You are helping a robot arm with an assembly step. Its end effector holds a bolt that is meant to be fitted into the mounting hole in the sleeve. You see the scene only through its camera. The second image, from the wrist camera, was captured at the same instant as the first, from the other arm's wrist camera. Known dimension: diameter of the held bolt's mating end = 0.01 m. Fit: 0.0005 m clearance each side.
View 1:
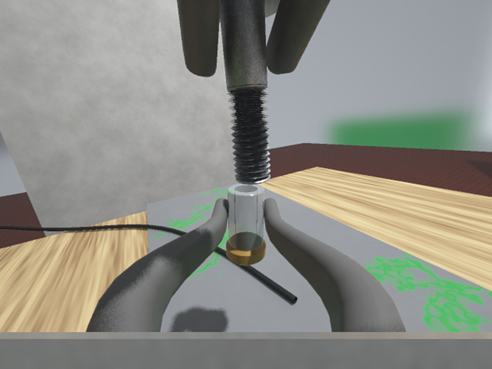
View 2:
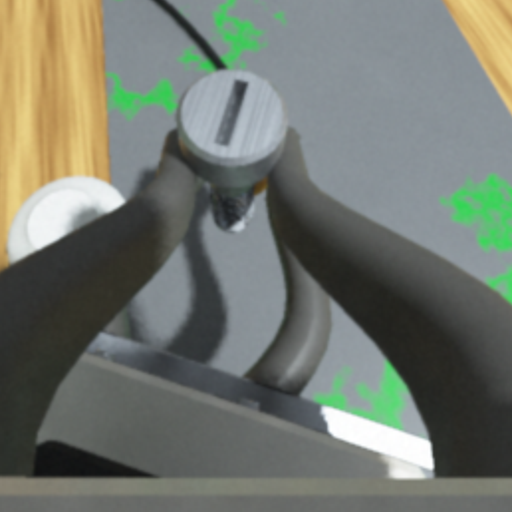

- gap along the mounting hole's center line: 15.3 mm
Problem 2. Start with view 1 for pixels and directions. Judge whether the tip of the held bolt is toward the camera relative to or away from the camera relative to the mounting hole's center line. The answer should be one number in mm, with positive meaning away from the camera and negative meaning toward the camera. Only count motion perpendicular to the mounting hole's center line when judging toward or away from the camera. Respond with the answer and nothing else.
-37.2
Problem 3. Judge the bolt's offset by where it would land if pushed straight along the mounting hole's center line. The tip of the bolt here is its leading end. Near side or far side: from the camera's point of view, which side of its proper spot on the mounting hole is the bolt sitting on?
Near side
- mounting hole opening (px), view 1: [246, 188]
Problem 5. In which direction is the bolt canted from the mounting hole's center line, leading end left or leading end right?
right
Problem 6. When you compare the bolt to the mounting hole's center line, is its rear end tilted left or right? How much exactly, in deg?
left, 4°
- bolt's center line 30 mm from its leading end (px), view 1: [244, 53]
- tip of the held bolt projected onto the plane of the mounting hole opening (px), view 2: [227, 235]
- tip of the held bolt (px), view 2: [232, 213]
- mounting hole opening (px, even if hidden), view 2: [254, 121]
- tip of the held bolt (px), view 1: [252, 178]
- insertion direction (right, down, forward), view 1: [0.00, 0.95, 0.30]
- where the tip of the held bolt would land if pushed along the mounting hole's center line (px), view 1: [252, 227]
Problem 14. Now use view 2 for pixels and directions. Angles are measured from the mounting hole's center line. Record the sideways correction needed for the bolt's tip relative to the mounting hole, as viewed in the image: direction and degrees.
Left, 4°
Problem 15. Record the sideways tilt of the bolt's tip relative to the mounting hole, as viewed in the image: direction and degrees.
Right, 4°
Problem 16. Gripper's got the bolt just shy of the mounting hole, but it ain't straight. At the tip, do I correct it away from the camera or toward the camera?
Toward
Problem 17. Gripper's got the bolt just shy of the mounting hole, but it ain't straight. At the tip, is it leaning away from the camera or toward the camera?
Away
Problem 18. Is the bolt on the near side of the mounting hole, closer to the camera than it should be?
Yes
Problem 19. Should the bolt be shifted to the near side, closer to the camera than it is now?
No
